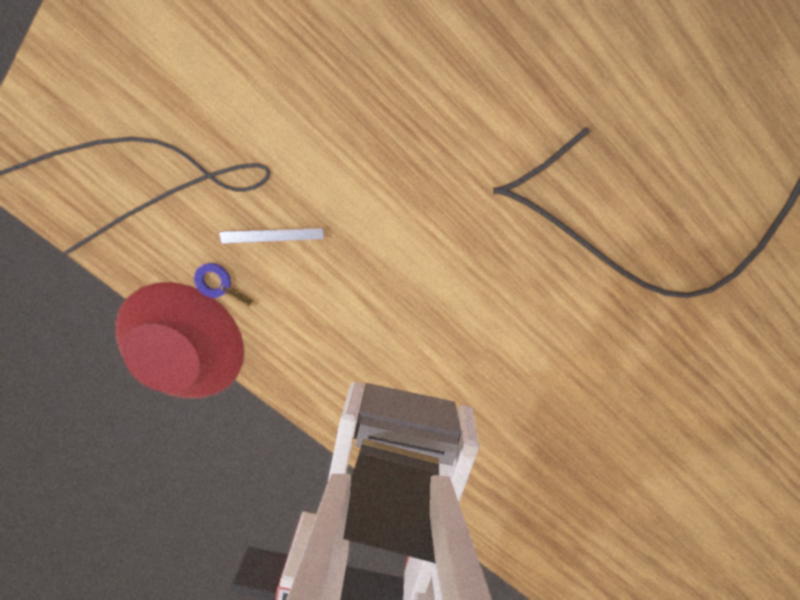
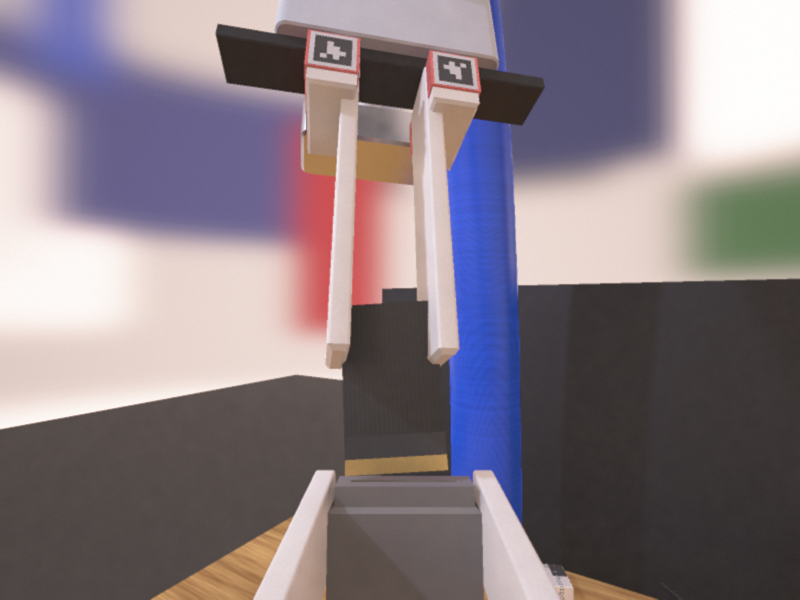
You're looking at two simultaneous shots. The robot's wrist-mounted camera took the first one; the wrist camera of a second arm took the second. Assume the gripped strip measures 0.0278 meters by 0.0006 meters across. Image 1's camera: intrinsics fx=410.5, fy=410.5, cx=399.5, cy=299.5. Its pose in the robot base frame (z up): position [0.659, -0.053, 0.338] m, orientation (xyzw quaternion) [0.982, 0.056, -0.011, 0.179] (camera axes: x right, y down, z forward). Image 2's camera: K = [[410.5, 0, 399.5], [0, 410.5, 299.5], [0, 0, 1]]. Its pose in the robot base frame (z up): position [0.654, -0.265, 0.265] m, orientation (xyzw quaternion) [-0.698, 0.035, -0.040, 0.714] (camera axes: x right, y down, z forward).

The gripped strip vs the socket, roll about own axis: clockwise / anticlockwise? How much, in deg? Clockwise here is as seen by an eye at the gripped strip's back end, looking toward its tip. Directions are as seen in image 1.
Clockwise, 1°

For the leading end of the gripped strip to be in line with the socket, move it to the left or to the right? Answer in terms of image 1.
Right

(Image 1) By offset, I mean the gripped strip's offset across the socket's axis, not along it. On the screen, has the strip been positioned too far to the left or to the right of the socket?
It has been positioned too far to the left.

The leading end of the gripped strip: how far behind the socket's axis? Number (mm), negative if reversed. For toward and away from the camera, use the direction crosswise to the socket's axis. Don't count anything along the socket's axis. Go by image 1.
-0.2

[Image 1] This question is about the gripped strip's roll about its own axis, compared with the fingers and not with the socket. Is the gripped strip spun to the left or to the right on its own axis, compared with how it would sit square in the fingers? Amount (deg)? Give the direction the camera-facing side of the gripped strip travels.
Right, 12°

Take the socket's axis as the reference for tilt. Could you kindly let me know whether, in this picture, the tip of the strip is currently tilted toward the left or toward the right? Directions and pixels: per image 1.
The tip is tilted toward the right.

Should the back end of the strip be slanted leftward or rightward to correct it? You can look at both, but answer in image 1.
It should be slanted rightward.

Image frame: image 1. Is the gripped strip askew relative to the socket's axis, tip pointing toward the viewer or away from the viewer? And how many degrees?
Away, 5°

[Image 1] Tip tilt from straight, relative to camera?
5° away from the camera.
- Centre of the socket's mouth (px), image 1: (406, 445)
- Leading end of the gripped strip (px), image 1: (400, 448)
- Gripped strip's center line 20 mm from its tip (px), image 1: (396, 483)
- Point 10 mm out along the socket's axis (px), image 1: (406, 463)
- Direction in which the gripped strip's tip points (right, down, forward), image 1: [0.07, -0.18, 0.98]
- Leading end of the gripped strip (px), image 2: (396, 472)
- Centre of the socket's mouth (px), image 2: (404, 481)
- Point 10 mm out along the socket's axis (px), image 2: (404, 442)
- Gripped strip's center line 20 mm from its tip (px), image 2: (392, 397)
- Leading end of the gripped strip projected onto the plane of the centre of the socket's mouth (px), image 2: (396, 481)
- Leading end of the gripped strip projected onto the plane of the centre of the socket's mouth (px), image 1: (401, 445)
